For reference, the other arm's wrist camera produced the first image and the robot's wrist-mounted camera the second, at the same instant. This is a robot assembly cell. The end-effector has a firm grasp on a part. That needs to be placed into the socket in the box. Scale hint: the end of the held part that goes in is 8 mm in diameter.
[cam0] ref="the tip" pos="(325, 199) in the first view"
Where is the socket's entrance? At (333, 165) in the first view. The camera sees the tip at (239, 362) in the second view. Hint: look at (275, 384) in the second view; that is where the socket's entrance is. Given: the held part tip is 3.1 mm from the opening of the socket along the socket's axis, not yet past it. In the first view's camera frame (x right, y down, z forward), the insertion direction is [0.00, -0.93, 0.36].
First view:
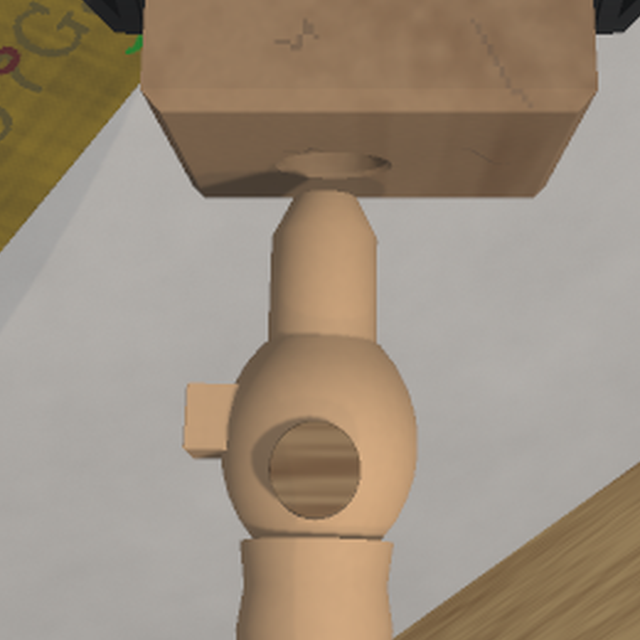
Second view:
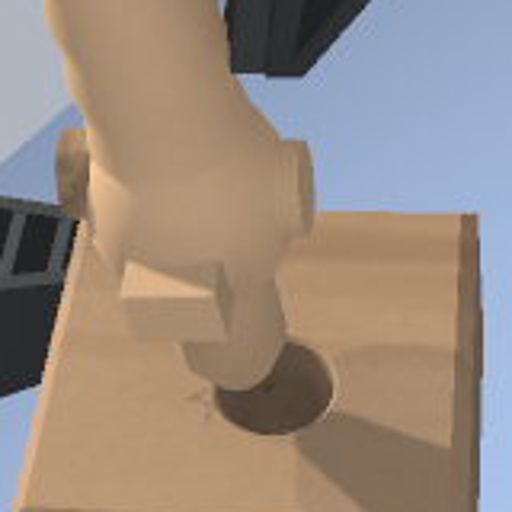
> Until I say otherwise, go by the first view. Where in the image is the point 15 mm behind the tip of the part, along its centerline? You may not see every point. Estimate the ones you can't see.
(320, 402)
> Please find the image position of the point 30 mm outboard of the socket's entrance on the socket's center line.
(330, 581)
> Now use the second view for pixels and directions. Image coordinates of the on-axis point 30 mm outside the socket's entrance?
(227, 85)
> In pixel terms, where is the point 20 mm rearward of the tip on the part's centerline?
(182, 171)
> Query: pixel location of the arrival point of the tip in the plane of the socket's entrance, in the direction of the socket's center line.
(244, 389)
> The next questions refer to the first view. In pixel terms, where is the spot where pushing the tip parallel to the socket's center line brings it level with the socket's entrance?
(326, 159)
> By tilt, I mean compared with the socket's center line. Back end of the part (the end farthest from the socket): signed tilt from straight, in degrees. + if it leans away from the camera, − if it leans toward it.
-4°
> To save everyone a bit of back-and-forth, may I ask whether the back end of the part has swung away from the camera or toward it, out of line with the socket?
Toward
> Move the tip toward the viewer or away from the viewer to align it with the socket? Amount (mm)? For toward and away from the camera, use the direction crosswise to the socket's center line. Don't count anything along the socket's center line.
2.2 mm away
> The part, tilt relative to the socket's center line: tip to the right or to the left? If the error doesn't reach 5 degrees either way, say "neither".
neither
